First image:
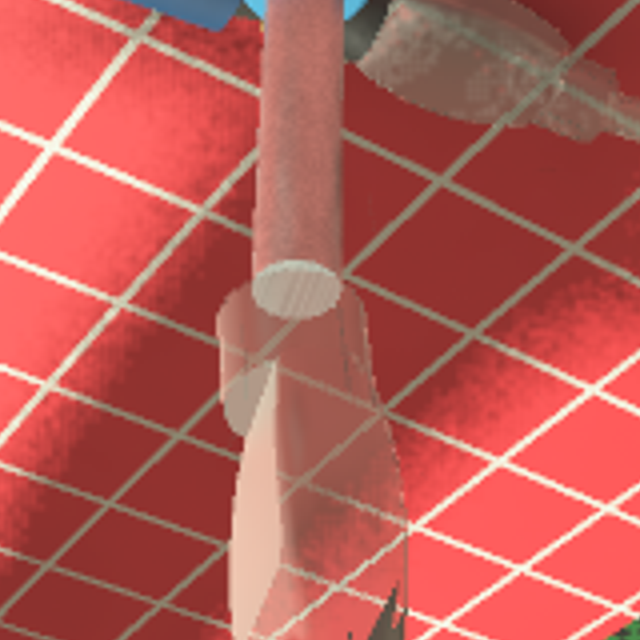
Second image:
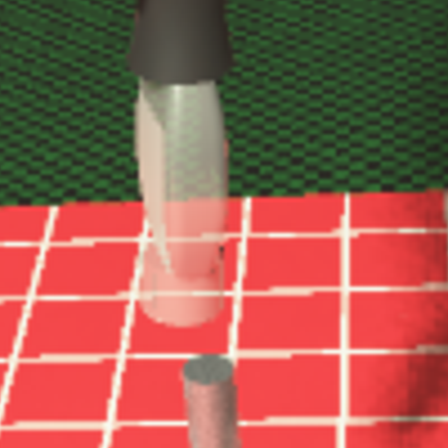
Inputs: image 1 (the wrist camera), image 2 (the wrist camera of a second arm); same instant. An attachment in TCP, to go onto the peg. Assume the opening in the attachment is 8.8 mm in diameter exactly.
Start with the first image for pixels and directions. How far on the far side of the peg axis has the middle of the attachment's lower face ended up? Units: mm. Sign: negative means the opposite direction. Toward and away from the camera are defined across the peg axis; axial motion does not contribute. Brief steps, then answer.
The first image: leading end at [291, 316], peg at [296, 290]
The second image: leading end at [182, 305], peg at [208, 368]
Let g be the gap along the axis, d the offset away from the first image's camera, and s the offset to the right in the first image
s ≈ -0.4 mm
In the first image it looks 2.3 mm out along the axis: 0.75 g + 0.66 d = 2.3
In the second image it looks 10.3 mm out along the axis: 0.81 g - 0.53 d + 0.24 s = 10.3
Solving: g = 8.7 mm, d = -6.4 mm
So: -6.4
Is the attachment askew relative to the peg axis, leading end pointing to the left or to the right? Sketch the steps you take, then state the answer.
Leading end at [291, 316]
30 mm back along its center line: [318, 608]
If it were straight, that would be at [283, 609]
The difference has a component of 35.0 px to the right
At about 12.76 px/mm, that's 35.0 / 12.76 = 2.7 mm
Its tail end leans asin(2.7 / 30) = 5° that way, so its leading end points to the left
So: Left
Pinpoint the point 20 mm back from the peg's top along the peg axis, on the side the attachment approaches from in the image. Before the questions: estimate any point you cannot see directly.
[291, 464]
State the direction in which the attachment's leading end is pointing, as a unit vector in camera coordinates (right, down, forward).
[-0.09, -0.87, 0.48]
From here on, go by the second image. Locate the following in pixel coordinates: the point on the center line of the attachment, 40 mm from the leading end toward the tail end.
[181, 69]
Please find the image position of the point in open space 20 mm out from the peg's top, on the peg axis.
[197, 261]
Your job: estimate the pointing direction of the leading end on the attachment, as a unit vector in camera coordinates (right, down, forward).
[0.03, 0.82, 0.57]
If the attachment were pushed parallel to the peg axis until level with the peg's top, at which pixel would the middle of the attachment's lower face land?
[187, 350]
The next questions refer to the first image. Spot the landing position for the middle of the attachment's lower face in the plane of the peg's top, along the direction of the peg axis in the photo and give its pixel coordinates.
[293, 244]
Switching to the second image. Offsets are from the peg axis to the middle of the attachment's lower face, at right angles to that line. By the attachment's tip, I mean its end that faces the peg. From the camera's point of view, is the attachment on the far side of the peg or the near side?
The far side
